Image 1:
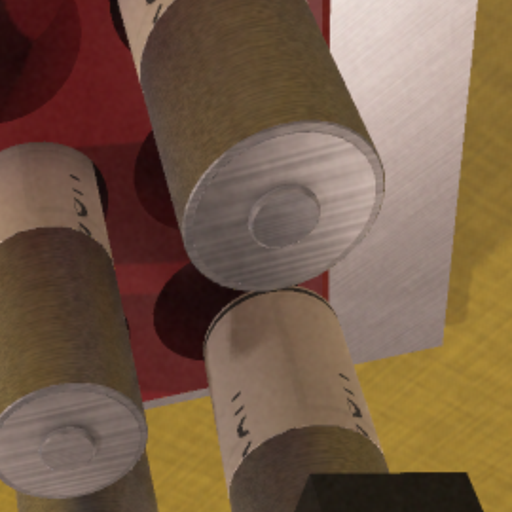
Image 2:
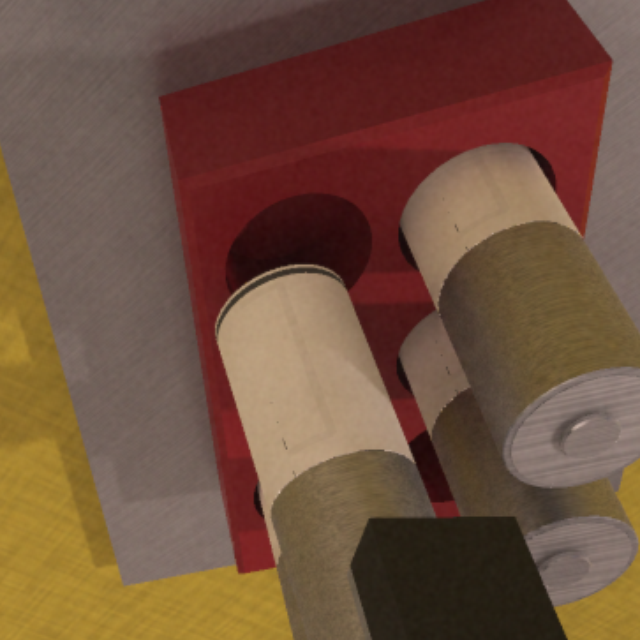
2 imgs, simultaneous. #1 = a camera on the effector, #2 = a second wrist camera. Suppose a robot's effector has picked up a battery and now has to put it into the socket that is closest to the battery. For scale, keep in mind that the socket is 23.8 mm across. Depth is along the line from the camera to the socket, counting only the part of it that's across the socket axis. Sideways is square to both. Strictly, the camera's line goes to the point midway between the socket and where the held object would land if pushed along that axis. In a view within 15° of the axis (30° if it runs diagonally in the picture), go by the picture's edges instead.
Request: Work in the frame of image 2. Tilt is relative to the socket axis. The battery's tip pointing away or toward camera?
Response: toward

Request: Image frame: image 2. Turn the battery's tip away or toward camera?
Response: away

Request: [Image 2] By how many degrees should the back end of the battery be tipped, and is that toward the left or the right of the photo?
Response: 2°, toward the left.

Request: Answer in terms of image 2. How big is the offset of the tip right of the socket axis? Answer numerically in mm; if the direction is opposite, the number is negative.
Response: -5.1

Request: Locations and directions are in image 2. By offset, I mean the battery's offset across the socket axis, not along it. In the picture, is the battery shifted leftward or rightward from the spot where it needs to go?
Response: It's shifted leftward.
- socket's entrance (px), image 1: [224, 306]
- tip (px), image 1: [270, 342]
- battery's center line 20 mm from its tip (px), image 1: [288, 414]
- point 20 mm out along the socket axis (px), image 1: [248, 386]
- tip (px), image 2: [279, 314]
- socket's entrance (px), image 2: [297, 259]
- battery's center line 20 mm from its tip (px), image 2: [312, 407]
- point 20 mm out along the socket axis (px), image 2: [322, 334]
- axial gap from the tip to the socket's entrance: 11.9 mm
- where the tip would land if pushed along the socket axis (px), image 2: [267, 271]
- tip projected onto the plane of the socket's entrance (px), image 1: [255, 295]

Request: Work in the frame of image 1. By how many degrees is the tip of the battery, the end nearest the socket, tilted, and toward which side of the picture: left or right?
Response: 2° to the right
